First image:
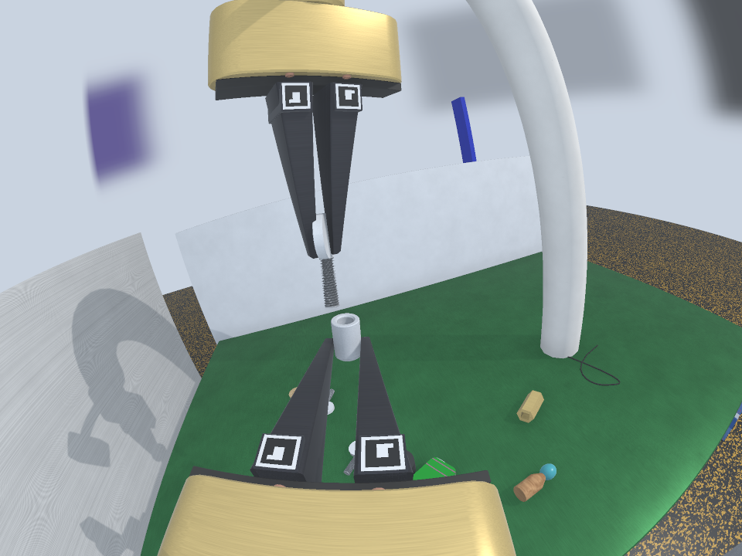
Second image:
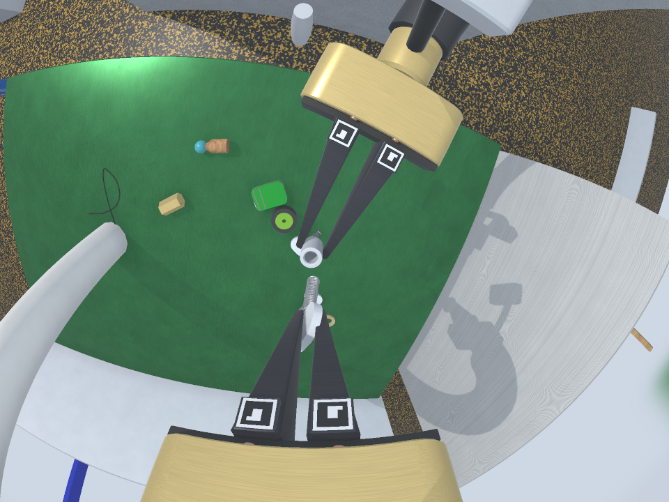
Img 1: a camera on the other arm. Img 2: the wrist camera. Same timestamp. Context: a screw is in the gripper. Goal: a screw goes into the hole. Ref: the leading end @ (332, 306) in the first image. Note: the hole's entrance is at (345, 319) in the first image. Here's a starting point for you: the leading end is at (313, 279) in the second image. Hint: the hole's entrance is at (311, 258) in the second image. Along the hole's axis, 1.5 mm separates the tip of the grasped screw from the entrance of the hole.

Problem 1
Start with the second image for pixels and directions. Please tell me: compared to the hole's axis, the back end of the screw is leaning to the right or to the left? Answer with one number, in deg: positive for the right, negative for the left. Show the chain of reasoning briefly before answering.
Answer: Leading end at (313, 279)
50 mm back along its center line: (305, 333)
If it were straight, that would be at (310, 318)
The difference has a component of 3.2 px to the left
At about 1.53 px/mm, that's 3.2 / 1.53 = 2.1 mm
Its back end leans asin(2.1 / 50) = 2° that way, so its leading end points to the right
Answer: -2
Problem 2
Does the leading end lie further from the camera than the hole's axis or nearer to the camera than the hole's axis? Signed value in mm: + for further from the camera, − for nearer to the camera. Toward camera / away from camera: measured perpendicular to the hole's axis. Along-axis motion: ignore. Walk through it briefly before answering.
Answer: The second image: leading end at (313, 279), hole at (311, 258)
The first image: leading end at (332, 306), hole at (345, 319)
Let g be the gap along the axis, d the offset away from the second image's camera, and s the offset to the right in the second image
s ≈ 4.0 mm
In the second image it looks 16.7 mm out along the axis: 0.43 g + 0.9 d - 0.02 s = 16.7
In the first image it looks 9.2 mm out along the axis: 0.88 g + 0.46 d - 0.09 s = 9.2
Solving: g = 1.5 mm, d = 17.9 mm
Answer: 17.9
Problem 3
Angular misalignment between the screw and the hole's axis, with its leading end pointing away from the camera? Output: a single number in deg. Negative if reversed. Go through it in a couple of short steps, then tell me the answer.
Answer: Leading end at (313, 279)
50 mm back along its center line: (305, 333)
If it were straight, that would be at (310, 318)
The difference has a component of 17.5 px further from the camera
At about 1.17 px/mm, that's 17.5 / 1.17 = 15.0 mm
Its back end leans asin(15.0 / 50) = 17° that way, so its leading end points nearer to the camera
Answer: -17
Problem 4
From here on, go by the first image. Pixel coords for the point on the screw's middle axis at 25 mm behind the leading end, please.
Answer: (327, 268)
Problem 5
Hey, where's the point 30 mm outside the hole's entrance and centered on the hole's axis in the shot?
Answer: (340, 272)
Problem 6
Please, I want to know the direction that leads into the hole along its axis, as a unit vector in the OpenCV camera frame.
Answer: [0.06, 0.94, 0.35]
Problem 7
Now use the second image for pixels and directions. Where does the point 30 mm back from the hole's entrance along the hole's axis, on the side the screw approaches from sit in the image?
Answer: (308, 277)
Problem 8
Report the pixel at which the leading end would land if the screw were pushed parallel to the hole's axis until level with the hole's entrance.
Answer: (313, 278)
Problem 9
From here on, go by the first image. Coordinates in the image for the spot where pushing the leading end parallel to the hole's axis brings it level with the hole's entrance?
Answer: (332, 308)
